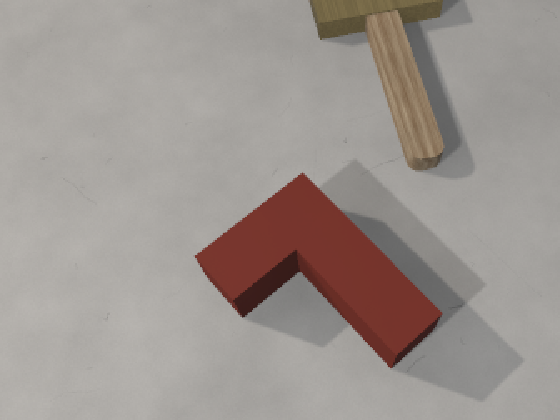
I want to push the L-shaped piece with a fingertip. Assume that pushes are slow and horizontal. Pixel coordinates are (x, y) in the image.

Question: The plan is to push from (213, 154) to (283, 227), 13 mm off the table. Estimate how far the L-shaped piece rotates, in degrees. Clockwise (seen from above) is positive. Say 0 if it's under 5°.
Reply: 0
